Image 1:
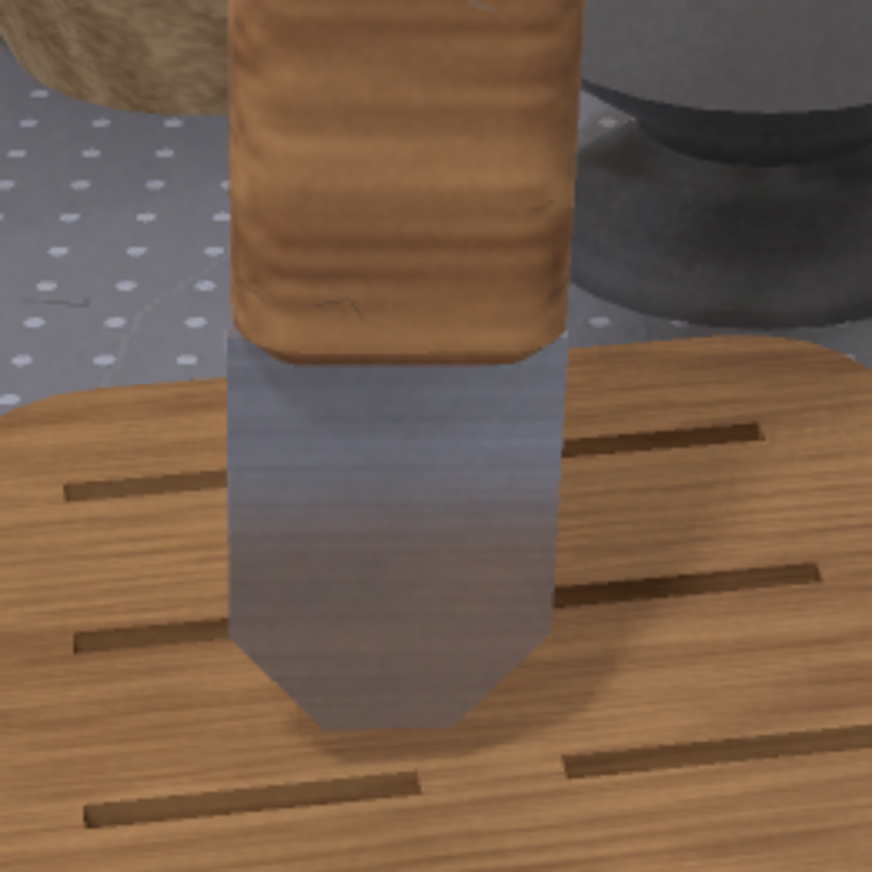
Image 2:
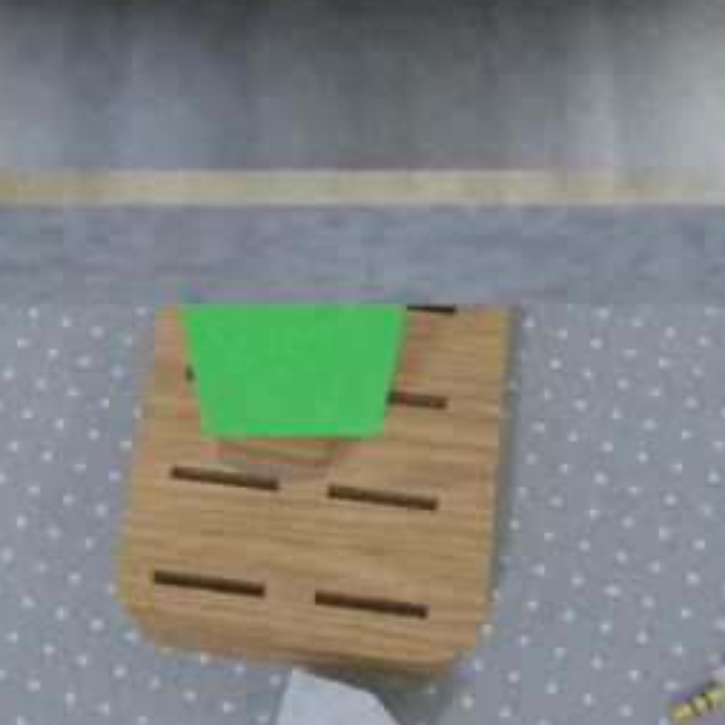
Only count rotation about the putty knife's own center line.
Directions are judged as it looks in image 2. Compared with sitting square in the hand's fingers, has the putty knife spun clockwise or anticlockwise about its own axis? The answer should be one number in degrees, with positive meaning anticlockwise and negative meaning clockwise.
-9.4

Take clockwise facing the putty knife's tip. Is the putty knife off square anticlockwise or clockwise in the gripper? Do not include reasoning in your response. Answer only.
Anticlockwise

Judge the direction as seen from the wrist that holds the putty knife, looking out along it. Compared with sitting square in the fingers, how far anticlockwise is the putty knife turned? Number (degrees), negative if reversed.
-9.4

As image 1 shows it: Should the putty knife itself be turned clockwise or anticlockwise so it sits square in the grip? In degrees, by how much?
Anticlockwise, 9.4°
